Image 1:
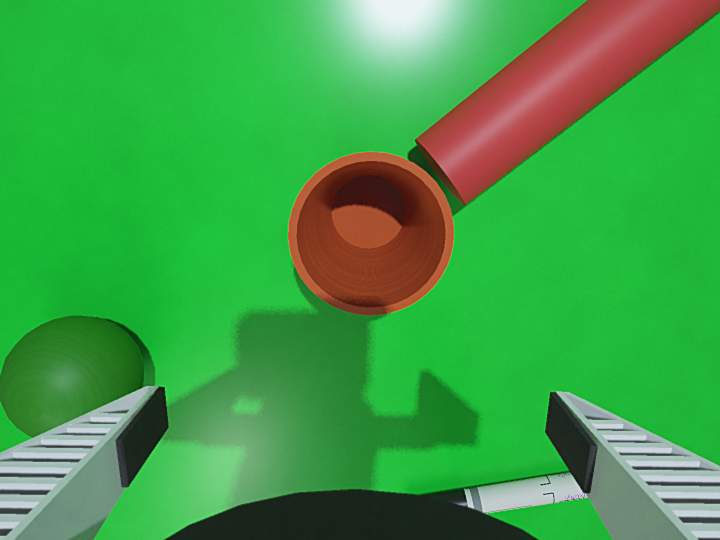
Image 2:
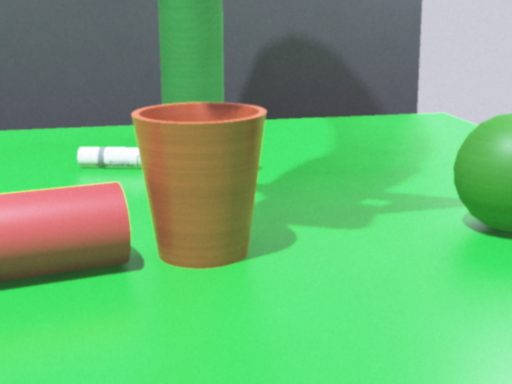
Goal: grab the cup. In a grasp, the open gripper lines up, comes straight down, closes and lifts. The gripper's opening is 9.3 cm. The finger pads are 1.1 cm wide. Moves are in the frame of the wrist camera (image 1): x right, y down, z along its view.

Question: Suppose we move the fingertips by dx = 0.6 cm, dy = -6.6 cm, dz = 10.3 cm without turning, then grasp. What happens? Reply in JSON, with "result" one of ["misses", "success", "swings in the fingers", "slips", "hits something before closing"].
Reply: {"result": "success"}
